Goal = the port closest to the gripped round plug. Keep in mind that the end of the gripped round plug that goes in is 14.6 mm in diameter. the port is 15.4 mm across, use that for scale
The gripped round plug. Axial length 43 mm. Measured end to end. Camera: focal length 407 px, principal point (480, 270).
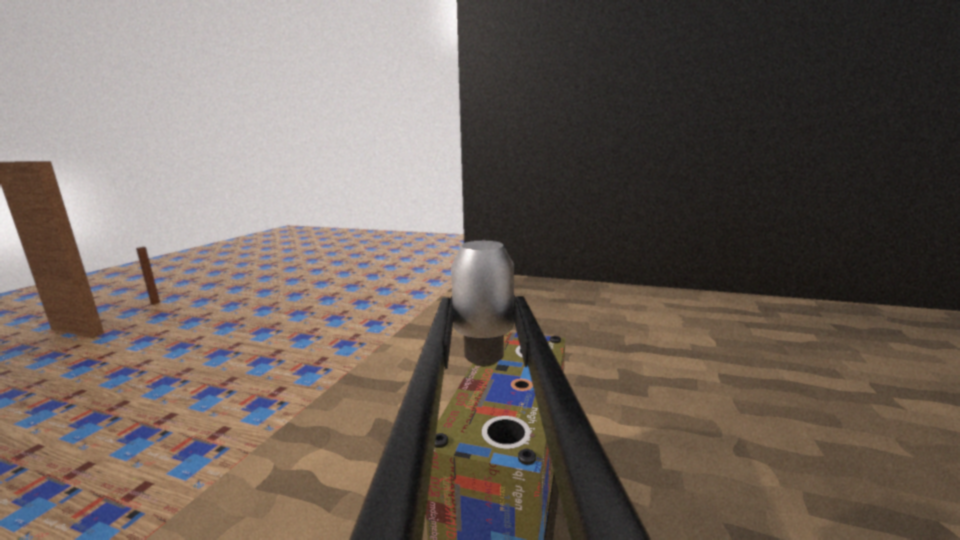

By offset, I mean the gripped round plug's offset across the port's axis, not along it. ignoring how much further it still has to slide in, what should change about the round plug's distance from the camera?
make it farther
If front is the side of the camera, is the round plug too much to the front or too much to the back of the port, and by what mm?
Too much to the front, 4 mm.
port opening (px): (506, 431)
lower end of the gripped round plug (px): (484, 359)
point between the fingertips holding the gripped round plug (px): (483, 305)
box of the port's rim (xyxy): [487, 419, 525, 444]
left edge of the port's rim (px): (486, 431)
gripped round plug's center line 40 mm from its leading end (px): (482, 254)
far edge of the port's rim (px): (505, 419)
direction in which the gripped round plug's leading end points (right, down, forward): [0.02, 0.96, 0.29]
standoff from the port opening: 34 mm
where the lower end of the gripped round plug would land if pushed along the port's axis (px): (485, 437)
